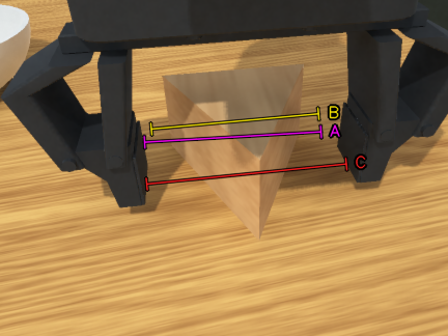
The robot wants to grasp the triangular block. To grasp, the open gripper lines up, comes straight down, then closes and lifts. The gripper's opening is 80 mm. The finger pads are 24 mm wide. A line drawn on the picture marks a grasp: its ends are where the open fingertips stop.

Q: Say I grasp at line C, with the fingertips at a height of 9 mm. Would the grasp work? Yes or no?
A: Yes
